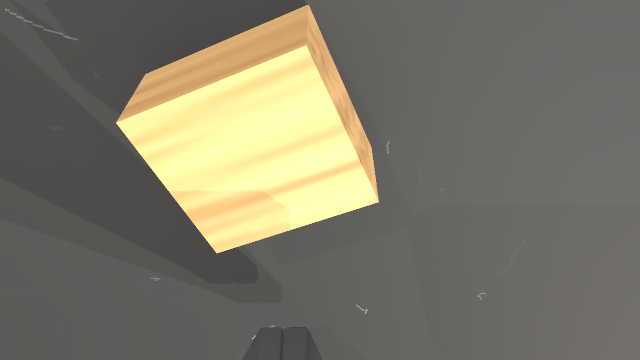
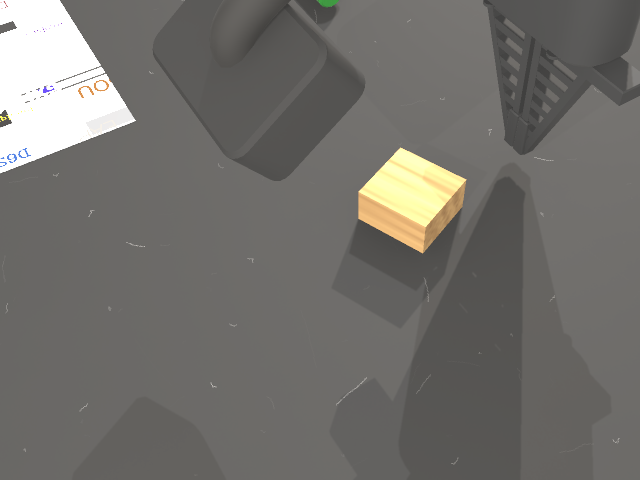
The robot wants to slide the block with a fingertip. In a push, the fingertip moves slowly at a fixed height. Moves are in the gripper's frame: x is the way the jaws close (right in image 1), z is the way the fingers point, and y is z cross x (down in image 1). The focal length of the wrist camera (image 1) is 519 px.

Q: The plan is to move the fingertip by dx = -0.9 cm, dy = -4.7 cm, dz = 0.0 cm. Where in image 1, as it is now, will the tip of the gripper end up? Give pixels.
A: (218, 168)

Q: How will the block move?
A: It slides, and turns clockwise by about 30° (seen from above).

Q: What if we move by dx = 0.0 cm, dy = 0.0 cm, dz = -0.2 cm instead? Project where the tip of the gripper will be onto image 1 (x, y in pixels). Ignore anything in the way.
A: (284, 342)
